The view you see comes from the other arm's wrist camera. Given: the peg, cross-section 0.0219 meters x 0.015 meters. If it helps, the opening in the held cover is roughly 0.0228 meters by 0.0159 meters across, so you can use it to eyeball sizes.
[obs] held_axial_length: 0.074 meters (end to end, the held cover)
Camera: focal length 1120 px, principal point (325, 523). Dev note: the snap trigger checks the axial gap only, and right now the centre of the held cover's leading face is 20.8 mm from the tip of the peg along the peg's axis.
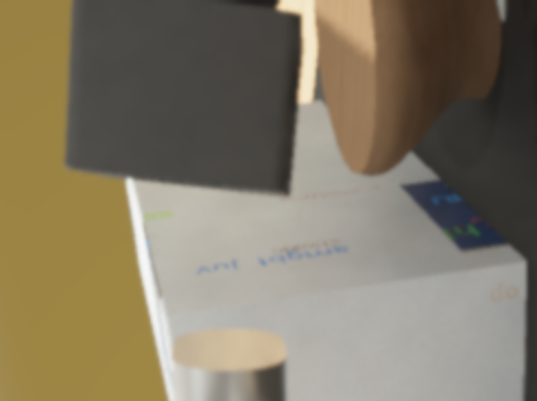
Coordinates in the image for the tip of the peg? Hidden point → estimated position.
(228, 348)

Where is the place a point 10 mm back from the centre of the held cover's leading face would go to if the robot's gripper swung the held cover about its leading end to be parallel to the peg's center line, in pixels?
(185, 100)

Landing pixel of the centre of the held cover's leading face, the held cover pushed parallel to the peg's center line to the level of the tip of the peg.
(195, 345)

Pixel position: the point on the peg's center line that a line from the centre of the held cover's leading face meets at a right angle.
(223, 186)

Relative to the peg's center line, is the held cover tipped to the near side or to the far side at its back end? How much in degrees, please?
7° to the far side

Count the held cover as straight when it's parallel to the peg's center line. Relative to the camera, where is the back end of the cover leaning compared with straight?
Away from the camera

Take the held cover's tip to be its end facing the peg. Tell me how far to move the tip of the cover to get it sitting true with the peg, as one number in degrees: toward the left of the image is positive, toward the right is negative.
-7°

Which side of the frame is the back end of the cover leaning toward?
Right

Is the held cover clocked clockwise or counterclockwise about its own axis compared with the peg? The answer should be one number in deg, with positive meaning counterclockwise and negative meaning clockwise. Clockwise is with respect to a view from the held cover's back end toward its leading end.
-5

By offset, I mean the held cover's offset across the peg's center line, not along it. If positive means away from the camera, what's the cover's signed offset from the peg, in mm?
+1.9 mm

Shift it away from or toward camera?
Toward

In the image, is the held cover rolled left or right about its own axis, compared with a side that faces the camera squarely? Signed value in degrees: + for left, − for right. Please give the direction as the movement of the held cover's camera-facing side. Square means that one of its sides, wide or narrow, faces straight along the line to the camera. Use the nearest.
6
